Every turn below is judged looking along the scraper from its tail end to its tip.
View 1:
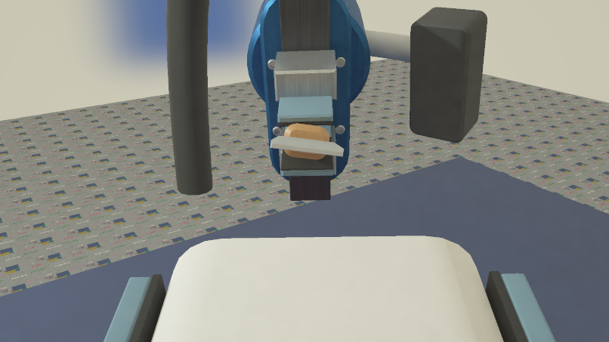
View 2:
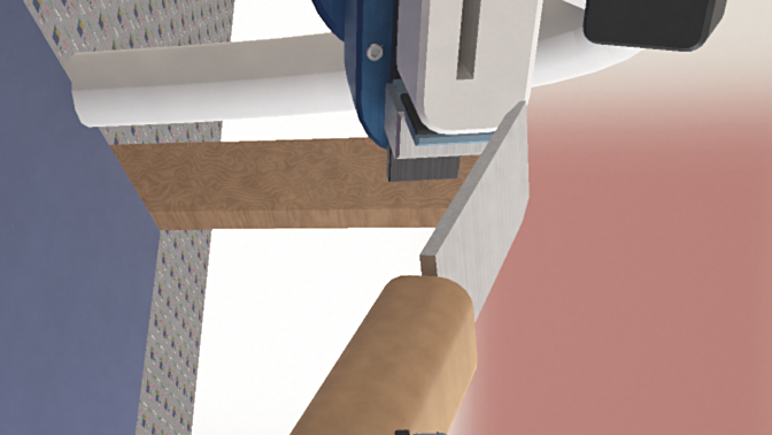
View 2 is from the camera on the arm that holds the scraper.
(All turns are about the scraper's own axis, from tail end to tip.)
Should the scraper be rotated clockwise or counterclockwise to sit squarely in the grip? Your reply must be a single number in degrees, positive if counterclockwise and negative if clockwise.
-9.3

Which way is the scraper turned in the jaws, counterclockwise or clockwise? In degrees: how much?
9.3° counterclockwise
